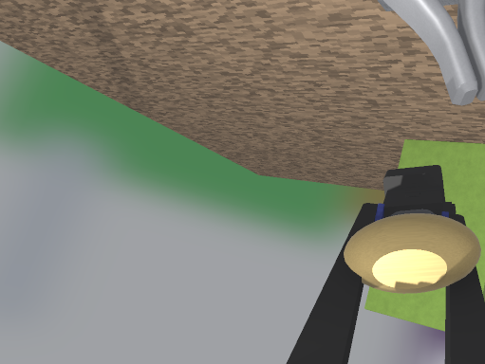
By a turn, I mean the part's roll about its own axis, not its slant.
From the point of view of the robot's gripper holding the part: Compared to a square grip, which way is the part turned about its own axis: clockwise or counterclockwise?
Counterclockwise
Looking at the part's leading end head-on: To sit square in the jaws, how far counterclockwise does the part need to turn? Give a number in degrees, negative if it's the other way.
12.7
